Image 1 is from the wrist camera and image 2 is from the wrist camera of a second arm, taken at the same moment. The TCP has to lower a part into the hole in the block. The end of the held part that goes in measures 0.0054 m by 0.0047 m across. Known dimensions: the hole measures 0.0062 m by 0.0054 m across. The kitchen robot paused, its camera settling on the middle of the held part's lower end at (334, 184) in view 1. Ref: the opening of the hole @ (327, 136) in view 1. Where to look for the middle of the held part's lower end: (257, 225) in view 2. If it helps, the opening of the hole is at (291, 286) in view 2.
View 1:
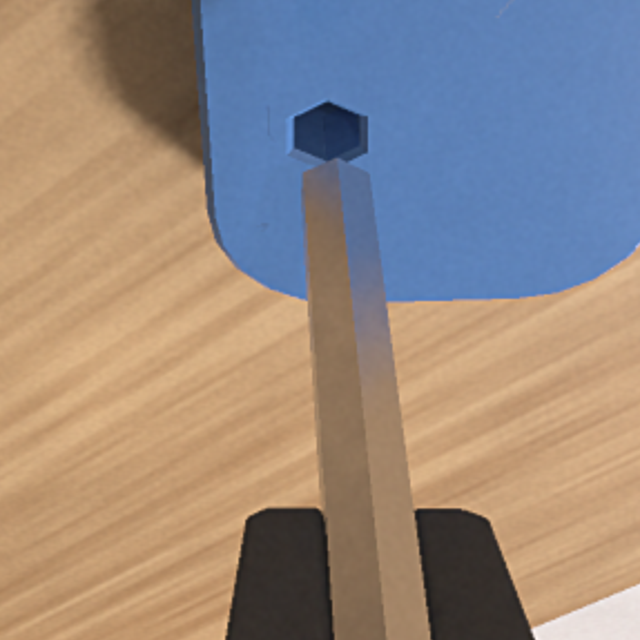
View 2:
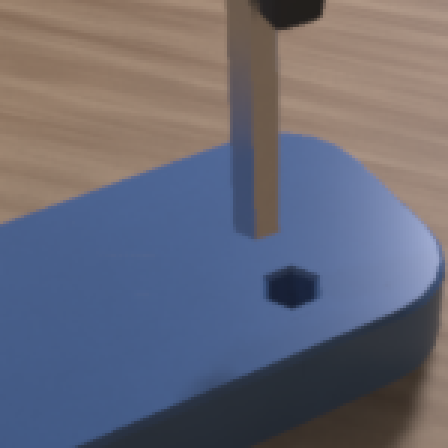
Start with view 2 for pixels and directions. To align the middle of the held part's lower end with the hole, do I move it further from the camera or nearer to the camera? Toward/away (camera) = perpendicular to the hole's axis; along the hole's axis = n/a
further

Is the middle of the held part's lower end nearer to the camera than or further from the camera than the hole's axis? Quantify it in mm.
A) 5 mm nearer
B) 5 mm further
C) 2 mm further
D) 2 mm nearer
D

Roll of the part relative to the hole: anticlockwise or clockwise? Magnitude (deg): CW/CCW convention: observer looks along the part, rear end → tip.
3.3 degrees clockwise

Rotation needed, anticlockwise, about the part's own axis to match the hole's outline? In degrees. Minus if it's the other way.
3.3

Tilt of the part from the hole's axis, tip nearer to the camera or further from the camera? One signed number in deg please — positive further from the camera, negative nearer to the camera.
0.0
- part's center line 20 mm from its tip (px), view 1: (356, 405)
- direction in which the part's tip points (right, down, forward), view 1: [0.01, -0.61, 0.79]
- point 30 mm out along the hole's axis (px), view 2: (290, 62)
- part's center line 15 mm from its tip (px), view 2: (254, 109)
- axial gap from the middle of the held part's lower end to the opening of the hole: 11 mm
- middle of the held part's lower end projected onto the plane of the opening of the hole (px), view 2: (259, 300)
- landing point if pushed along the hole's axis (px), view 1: (325, 93)
